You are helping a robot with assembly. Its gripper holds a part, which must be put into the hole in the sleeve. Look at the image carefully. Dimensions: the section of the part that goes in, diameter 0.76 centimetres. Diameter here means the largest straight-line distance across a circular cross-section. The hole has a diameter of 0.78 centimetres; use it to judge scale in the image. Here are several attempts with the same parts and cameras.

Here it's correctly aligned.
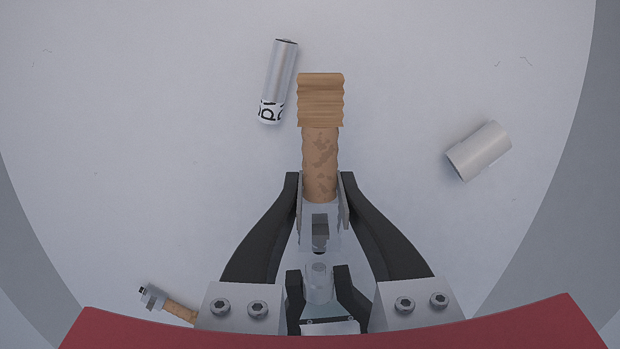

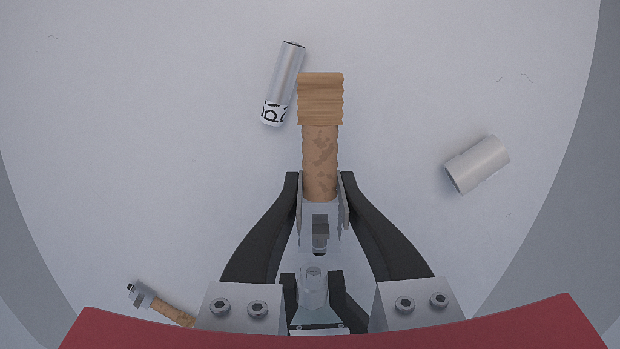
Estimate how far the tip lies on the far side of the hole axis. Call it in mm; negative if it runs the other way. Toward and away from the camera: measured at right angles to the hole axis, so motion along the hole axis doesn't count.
0
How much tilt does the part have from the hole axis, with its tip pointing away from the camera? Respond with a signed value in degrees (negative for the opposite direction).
0

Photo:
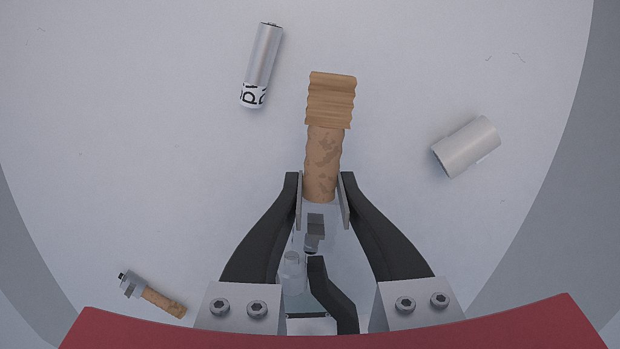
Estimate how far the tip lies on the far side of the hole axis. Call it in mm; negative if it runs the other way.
1
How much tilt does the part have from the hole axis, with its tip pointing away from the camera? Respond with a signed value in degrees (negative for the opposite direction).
0

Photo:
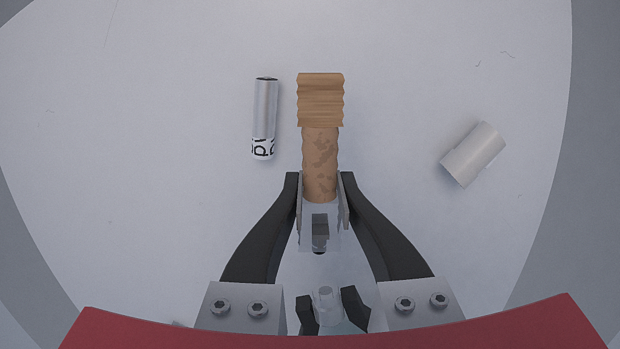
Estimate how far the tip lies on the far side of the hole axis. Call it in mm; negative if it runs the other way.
3
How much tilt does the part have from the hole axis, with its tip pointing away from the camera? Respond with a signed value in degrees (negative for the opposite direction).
5

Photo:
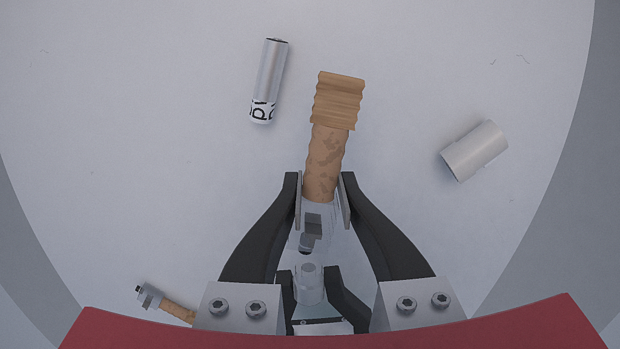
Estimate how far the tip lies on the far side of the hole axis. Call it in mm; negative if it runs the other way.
0
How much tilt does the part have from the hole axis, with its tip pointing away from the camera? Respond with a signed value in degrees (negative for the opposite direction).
-1

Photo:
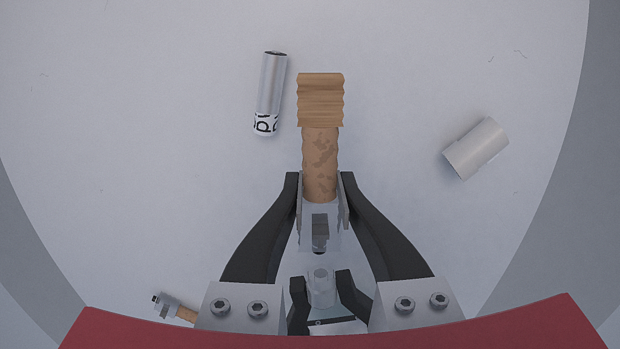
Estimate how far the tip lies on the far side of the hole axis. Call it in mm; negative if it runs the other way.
-1
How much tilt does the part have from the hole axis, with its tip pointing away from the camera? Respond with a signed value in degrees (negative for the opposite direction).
-1

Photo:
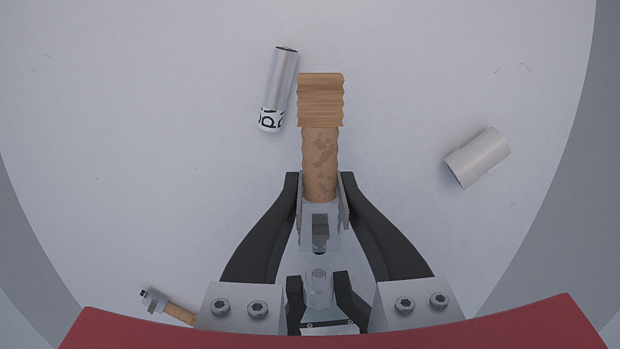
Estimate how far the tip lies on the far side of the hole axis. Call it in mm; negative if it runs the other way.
0
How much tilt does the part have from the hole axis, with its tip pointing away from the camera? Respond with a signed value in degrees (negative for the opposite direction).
0

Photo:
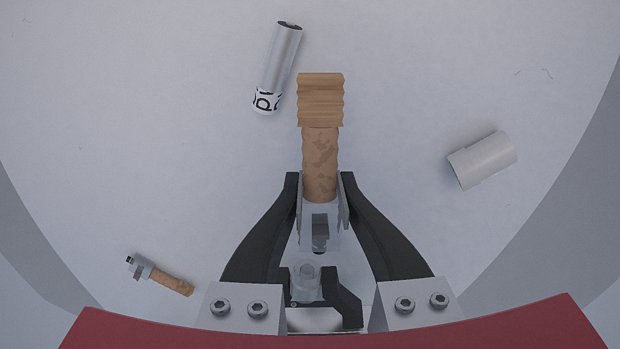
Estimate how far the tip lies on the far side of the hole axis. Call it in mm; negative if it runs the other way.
4
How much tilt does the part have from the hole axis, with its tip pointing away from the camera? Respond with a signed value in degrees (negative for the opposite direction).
-9
